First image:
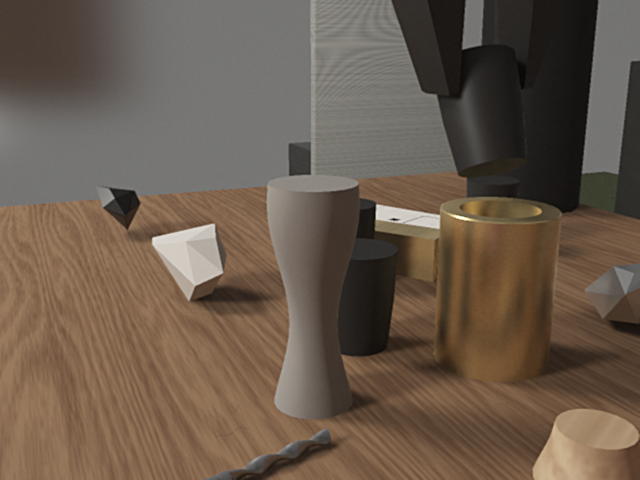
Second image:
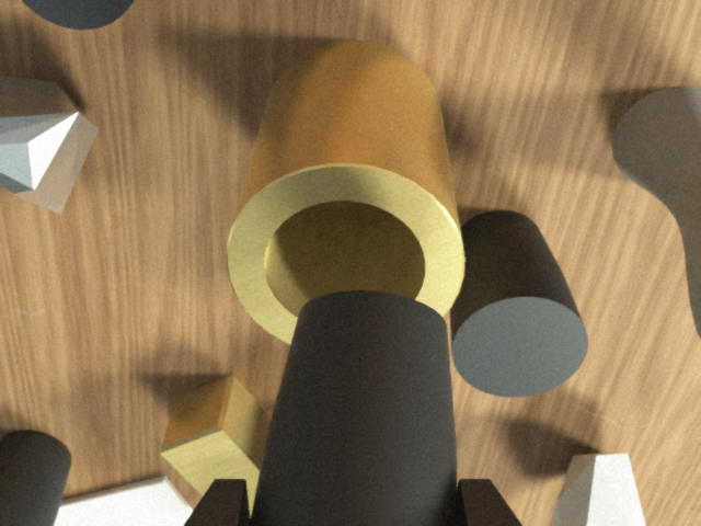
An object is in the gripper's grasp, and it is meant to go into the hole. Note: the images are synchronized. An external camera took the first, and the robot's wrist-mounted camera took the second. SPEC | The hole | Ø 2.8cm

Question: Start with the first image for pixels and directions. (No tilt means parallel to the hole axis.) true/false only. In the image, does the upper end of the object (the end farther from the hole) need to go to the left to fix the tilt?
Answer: false

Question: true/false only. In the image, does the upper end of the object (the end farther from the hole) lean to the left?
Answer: true

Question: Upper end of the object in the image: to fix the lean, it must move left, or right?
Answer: right

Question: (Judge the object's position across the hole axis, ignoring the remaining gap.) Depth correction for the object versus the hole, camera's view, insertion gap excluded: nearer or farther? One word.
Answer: farther

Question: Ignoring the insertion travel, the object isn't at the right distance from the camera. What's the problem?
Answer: It's too close to the camera.

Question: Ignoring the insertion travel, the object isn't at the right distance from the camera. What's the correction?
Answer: Move it farther from the camera.

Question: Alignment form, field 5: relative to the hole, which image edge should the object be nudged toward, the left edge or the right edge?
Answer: Right edge

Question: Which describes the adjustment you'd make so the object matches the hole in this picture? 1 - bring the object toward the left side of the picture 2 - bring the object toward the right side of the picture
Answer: 2

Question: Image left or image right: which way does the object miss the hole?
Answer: Image left

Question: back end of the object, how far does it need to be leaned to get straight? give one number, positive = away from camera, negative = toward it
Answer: -22°

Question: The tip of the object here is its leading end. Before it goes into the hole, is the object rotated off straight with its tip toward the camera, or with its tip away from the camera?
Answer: It's rotated with its tip toward the camera.
